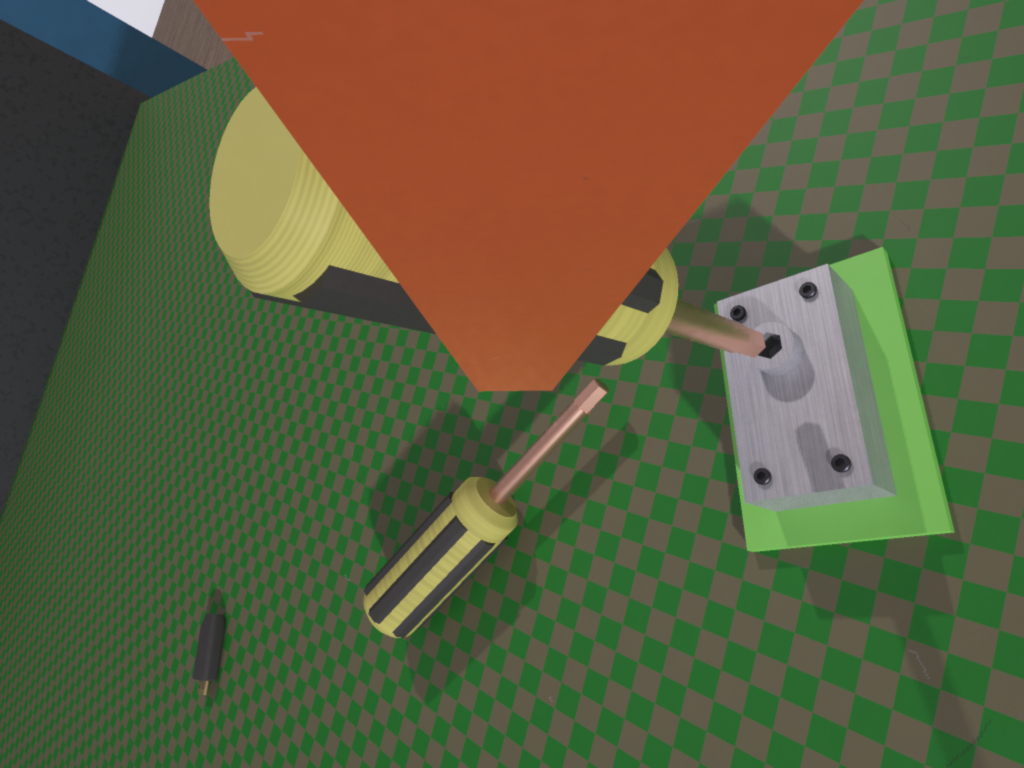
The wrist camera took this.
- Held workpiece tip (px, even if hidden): (752, 344)
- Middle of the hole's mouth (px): (768, 345)
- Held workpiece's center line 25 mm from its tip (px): (703, 327)
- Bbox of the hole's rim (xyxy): [755, 332, 781, 358]
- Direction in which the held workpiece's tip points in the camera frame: [0.66, 0.10, 0.75]
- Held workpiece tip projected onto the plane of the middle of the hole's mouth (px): (769, 355)

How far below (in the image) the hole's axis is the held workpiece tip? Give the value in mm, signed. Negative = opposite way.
3

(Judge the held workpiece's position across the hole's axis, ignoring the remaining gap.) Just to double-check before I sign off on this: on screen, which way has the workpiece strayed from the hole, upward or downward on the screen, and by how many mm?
Downward, 3 mm

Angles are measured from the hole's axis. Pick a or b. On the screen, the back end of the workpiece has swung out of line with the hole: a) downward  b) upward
a
